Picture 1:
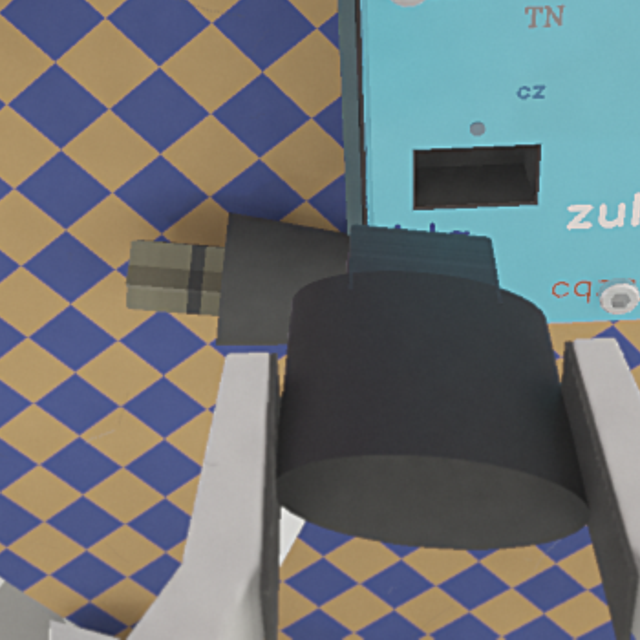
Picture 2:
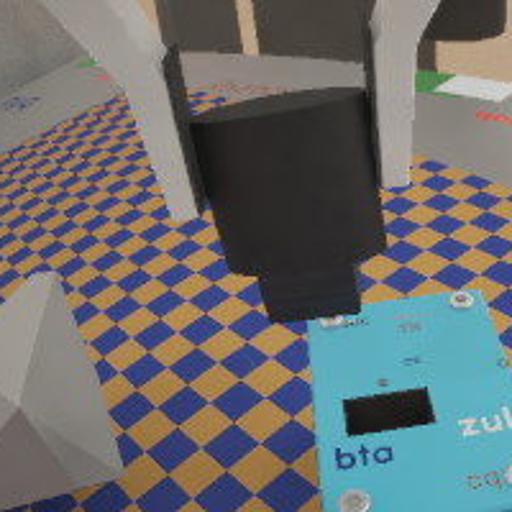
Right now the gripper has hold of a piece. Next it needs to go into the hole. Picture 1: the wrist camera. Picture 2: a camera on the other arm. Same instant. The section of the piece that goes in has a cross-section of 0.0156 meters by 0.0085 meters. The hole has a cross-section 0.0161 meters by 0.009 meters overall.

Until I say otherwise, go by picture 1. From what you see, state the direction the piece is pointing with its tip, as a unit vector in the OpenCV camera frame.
[0.04, -0.43, 0.90]
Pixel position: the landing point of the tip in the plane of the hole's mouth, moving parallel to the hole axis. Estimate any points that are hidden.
[401, 148]
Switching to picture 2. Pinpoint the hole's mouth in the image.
[388, 411]
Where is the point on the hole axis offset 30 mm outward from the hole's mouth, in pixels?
[373, 283]
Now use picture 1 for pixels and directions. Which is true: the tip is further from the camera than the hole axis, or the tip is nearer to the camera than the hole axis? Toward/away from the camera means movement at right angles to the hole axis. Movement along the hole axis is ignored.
Nearer
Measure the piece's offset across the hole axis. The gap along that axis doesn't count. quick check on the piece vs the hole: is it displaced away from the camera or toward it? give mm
toward the camera, 6.5 mm
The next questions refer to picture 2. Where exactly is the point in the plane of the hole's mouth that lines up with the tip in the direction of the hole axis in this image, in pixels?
[335, 400]
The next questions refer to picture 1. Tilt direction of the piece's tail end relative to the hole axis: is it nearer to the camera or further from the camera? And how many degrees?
4.6 degrees nearer
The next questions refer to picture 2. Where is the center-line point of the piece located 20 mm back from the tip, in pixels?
[293, 200]
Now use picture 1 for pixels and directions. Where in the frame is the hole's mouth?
[476, 177]
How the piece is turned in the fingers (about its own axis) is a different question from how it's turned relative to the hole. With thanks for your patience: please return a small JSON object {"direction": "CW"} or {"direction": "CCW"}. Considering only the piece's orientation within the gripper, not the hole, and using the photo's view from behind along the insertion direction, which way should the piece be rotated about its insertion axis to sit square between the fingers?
{"direction": "CCW"}
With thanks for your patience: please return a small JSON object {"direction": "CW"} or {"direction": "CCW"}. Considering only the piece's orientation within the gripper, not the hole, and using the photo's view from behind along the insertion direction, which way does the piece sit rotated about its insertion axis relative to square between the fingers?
{"direction": "CW"}
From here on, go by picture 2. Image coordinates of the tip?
[317, 305]
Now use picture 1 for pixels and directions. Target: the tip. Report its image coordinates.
[416, 260]
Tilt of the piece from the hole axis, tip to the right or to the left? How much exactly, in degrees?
2.0 degrees right
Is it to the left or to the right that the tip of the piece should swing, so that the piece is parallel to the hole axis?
Left
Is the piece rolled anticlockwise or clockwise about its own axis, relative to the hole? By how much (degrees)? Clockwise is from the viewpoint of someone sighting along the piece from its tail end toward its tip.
7.3 degrees clockwise
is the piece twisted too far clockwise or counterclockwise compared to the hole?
clockwise
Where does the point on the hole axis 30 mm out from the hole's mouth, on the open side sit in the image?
[510, 331]
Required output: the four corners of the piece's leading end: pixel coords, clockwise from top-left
[354, 224], [487, 236], [477, 296], [347, 284]
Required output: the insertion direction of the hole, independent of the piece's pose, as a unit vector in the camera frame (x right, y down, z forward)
[-0.01, -0.49, 0.87]
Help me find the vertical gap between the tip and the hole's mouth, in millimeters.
23.4
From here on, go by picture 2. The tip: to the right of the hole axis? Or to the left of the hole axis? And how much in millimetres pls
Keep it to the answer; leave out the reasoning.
9.7 mm left
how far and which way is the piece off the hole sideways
9.7 mm left
